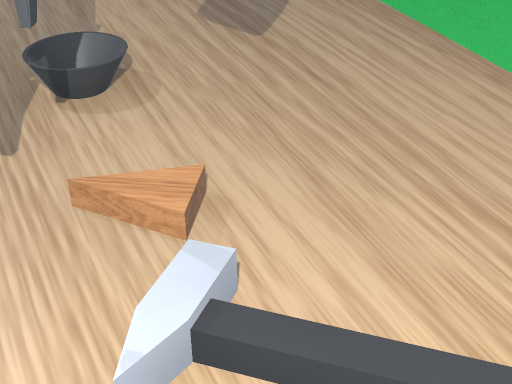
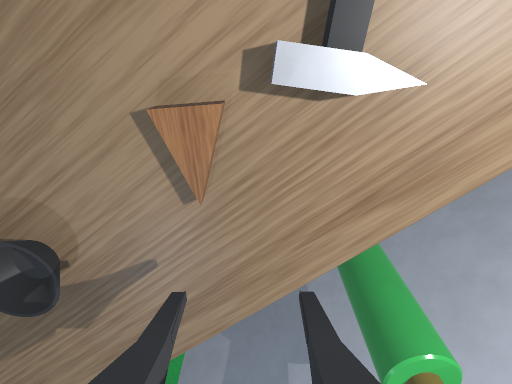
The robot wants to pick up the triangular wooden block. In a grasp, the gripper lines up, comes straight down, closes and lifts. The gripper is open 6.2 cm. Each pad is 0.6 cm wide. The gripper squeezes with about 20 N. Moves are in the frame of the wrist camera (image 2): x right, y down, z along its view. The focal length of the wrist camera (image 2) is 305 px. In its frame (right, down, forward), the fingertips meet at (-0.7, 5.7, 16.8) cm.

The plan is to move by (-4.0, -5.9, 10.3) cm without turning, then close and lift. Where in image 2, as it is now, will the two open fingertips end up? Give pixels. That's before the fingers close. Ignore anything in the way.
(167, 189) and (237, 188)

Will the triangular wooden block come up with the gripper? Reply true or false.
true
